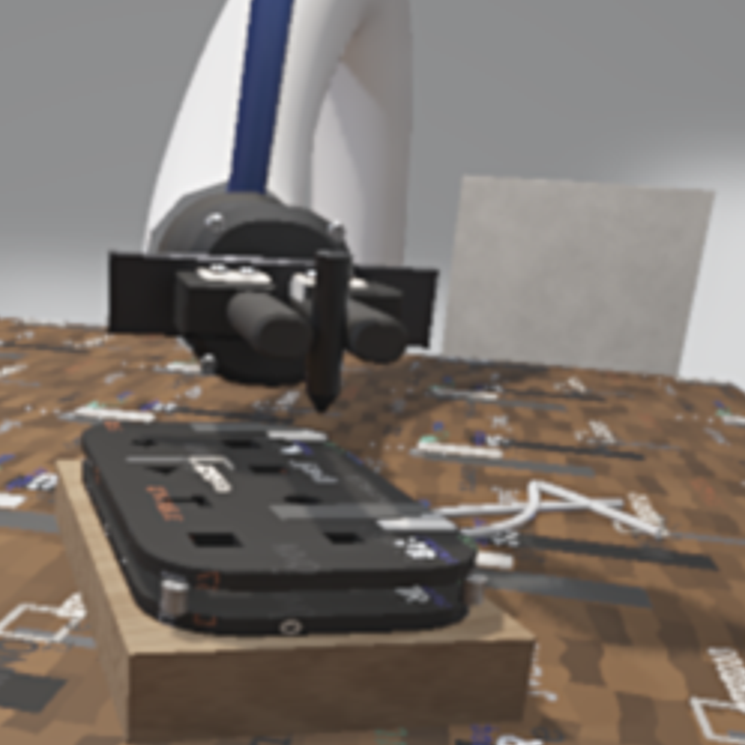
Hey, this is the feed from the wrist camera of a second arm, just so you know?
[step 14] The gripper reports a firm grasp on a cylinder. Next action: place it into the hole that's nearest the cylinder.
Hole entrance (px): (302, 500)
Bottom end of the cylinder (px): (320, 413)
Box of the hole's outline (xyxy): [282, 495, 322, 505]
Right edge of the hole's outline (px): (322, 501)
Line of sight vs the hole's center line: 75 deg
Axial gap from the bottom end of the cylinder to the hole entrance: 21.5 mm
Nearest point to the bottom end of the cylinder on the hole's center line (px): (310, 408)
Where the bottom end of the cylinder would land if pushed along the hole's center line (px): (312, 507)
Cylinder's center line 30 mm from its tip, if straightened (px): (333, 271)

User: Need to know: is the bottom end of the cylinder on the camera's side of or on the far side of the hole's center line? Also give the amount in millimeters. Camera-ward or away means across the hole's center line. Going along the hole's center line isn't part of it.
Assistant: Can't tell exactly from this view: probably between 8.0 mm to the camera's side and 4.0 mm to the far side. A closer look or another angle would help.

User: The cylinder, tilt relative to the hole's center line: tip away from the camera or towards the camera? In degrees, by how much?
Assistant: Away, 2 deg

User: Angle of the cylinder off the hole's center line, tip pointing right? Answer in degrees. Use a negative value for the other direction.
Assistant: 0
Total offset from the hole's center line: 6.0 mm
